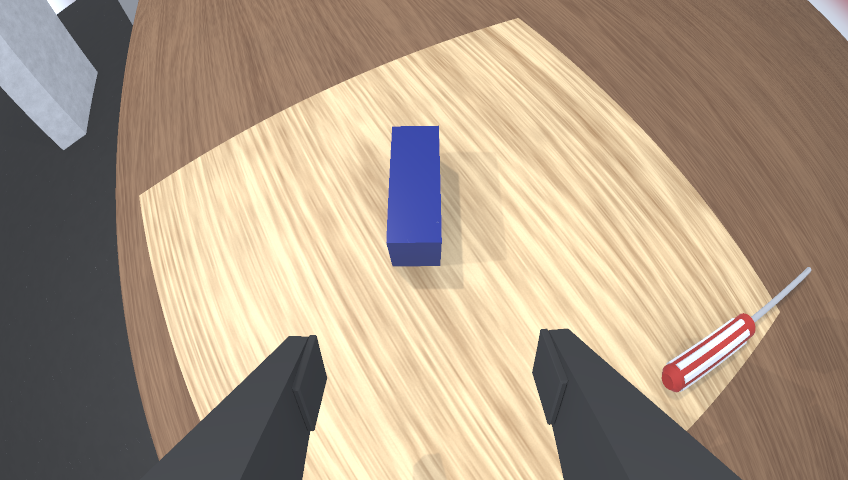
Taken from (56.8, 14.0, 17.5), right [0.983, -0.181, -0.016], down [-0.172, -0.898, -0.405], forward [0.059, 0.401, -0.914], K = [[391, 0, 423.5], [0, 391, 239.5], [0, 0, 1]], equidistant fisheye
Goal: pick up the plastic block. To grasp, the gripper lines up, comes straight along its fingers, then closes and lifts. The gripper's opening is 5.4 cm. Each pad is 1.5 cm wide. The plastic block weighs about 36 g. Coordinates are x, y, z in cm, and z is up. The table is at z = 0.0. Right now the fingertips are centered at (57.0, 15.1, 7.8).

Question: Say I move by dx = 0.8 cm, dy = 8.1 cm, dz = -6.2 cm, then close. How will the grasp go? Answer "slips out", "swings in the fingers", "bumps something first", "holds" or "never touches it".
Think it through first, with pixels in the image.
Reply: Open fingertips: (358, 200) and (472, 196)
Their height above the table: 1.5 cm
Way in: clear.
The fingers overlap it by 2.9 cm from their tips.
Width at the pads: 2.2 cm
Once gripped, the pads press on it head-on.
Weight: about 36 g
Center of mass: (415, 194)
The pads can hold that.
Answer: holds

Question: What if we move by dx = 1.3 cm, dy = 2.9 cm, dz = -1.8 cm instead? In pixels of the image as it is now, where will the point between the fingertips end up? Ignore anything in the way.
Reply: (454, 266)

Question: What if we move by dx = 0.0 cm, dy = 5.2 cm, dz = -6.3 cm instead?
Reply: (408, 258)
